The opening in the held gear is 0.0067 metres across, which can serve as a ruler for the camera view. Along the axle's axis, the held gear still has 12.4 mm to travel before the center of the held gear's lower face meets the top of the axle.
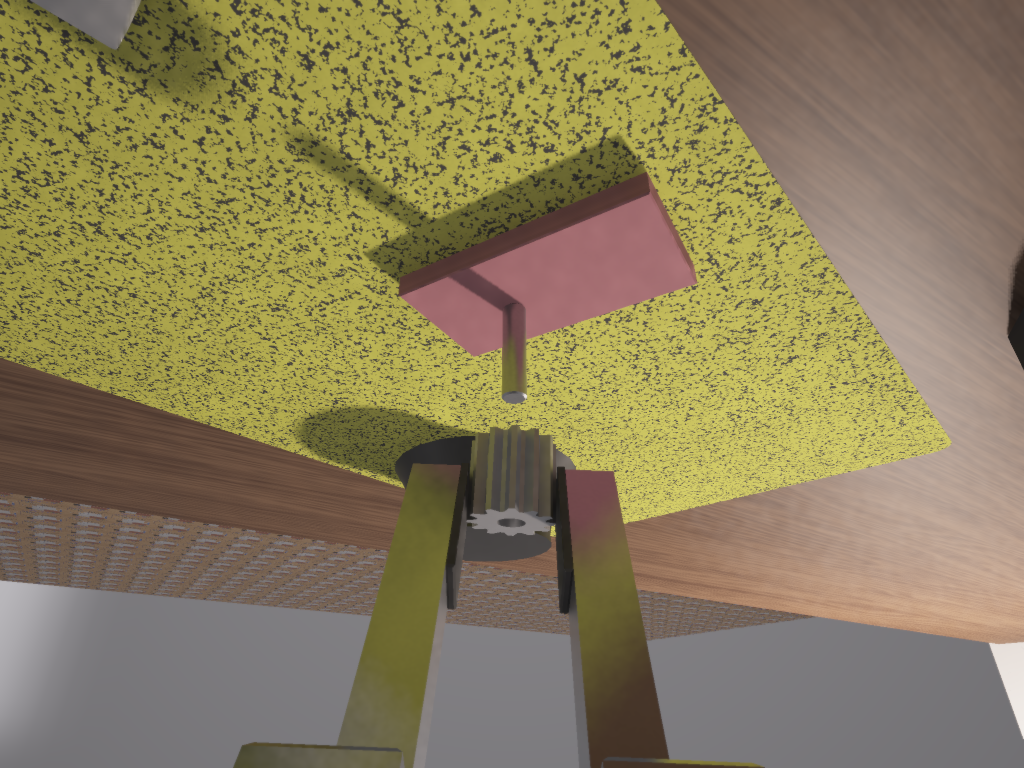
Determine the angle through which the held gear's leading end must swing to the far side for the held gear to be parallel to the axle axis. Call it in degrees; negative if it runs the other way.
-1

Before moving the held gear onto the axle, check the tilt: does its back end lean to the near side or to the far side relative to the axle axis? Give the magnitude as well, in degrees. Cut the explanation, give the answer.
1° to the near side

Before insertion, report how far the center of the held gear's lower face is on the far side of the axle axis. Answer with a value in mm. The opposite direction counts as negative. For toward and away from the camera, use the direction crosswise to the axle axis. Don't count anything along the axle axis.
0.0

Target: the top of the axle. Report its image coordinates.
(514, 398)

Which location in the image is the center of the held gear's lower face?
(514, 443)

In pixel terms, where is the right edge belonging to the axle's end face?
(525, 398)

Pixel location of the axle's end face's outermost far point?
(514, 403)

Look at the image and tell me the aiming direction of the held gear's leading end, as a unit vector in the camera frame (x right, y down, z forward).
[0.04, -0.86, 0.50]

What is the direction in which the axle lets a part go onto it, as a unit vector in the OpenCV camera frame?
[0.00, -0.87, 0.49]

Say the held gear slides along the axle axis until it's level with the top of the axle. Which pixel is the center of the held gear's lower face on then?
(514, 398)

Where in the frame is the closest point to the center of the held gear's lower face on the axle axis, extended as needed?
(514, 443)
